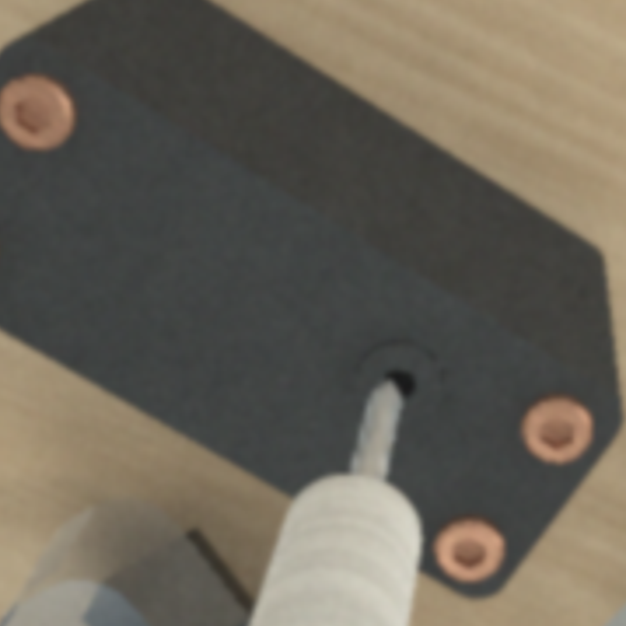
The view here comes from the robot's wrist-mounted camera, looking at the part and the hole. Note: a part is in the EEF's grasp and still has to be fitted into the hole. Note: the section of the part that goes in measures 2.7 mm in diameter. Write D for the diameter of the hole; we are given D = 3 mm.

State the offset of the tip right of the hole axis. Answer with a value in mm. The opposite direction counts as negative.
-0.9
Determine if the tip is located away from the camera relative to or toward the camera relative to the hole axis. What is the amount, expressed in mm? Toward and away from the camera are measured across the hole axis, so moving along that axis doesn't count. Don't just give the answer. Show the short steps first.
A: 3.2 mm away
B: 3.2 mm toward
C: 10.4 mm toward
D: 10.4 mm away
Tip at (389, 383), hole at (399, 385)
Gap along the axis ≈ 7.5 mm
Pushed straight in, it lands at (397, 351)
Its miss has a component of 31.9 px toward the camera
Scale that way ≈ 9.88 px/mm
Offset = 31.9 / 9.88 = 3.2 mm
Answer: B
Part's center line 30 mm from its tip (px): (348, 551)
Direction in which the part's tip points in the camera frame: [0.00, -0.34, 0.94]
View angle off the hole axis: 24°
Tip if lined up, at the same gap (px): (392, 417)
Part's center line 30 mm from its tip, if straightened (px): (348, 551)
